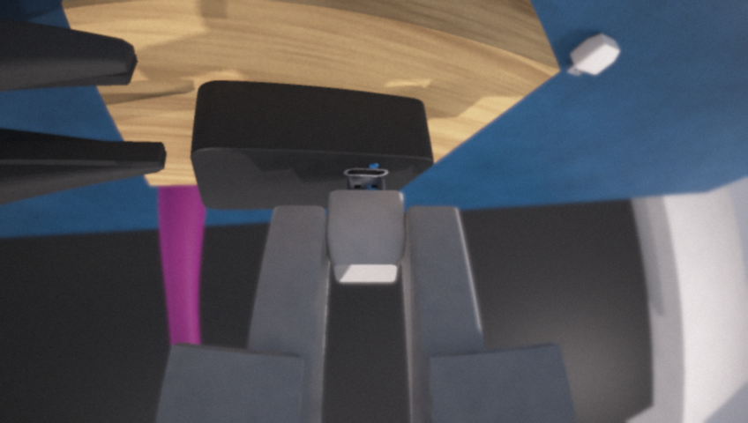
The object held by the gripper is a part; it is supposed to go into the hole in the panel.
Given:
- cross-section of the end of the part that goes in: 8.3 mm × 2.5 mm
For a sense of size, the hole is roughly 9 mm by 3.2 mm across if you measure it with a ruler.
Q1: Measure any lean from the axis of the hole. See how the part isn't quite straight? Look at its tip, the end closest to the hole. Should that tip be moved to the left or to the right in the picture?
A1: Left

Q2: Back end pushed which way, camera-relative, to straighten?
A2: Away from the camera.

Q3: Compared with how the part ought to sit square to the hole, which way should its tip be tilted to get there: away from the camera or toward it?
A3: Toward it

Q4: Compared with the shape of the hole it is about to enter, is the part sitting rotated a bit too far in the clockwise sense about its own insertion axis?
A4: No

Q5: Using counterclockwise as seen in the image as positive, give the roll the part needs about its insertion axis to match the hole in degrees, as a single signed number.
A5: -18.8
